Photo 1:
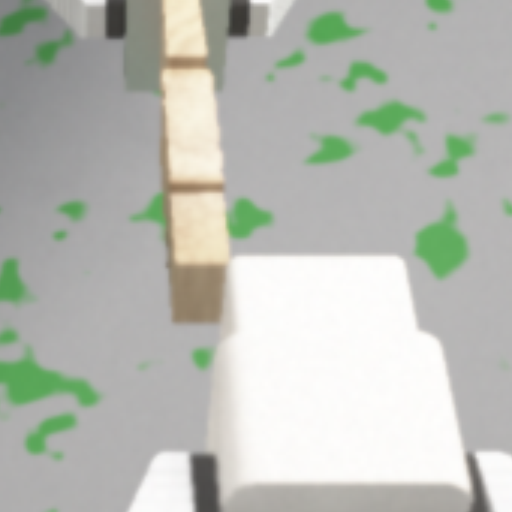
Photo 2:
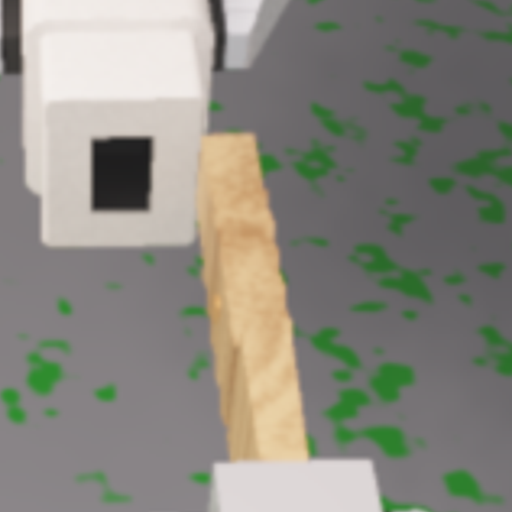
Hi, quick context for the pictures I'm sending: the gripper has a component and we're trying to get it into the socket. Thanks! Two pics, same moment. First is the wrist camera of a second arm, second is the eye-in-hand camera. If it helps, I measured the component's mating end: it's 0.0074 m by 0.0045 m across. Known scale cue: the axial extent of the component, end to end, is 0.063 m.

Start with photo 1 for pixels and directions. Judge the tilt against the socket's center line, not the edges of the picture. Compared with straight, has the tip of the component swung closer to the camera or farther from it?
closer
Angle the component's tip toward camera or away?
away
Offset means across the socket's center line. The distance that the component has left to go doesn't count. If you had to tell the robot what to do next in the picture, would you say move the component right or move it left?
I'd say move it right.
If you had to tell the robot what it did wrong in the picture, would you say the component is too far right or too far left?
I'd say it's too far left.
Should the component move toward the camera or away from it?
away
